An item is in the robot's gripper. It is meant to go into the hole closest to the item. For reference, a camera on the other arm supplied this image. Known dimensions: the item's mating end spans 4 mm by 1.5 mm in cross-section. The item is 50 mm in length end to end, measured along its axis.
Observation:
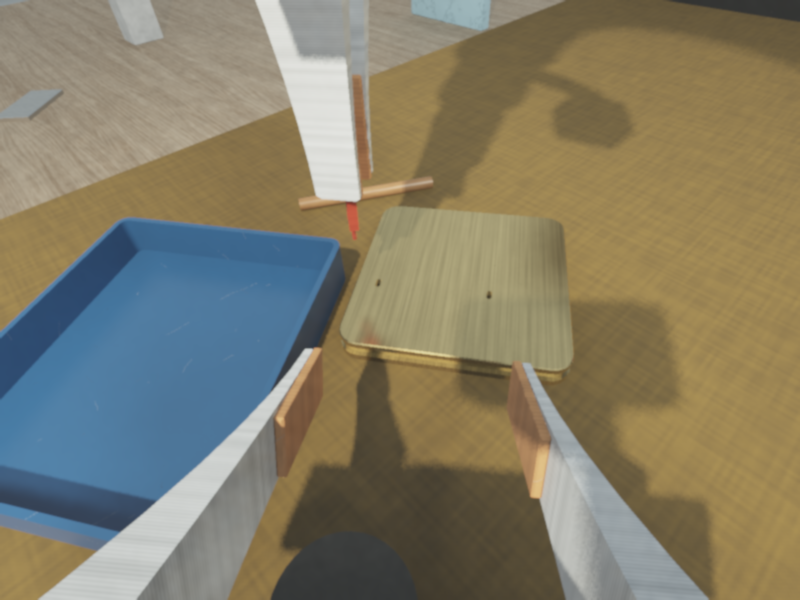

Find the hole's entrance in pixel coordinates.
(378, 282)
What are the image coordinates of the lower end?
(354, 237)
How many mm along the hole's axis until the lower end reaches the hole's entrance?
24 mm
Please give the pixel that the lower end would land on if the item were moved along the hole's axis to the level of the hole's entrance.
(361, 282)
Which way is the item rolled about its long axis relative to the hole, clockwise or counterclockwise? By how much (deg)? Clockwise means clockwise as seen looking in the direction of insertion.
Can't tell exactly from this view: somewhere between 8° clockwise and 29° counterclockwise. A closer look or another angle would help.
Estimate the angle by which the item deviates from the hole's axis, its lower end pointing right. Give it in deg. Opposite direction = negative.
-2
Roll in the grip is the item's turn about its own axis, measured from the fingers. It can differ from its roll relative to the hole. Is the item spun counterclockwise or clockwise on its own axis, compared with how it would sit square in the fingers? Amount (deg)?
Unclear from this view: somewhere between 7° clockwise and 29° counterclockwise. I'd look again from closer, or from another side.
